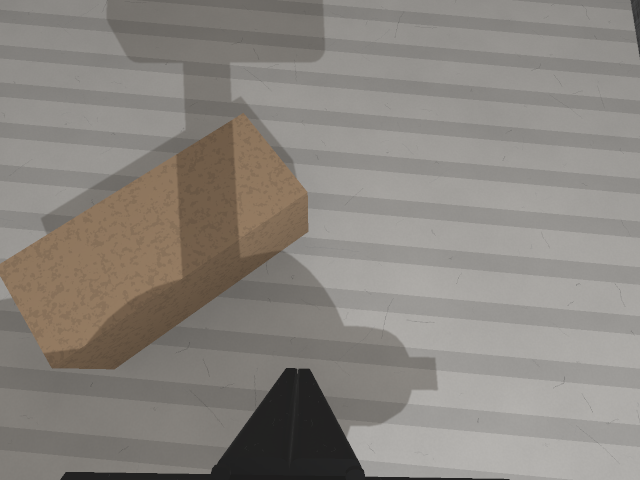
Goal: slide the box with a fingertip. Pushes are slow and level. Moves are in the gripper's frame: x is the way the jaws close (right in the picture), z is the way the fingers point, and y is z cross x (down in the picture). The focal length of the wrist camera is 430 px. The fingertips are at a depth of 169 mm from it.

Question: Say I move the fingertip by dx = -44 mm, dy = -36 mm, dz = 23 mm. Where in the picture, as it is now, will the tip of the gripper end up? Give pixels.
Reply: [198, 266]

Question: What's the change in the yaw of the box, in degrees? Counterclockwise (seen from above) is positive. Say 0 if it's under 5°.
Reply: 0
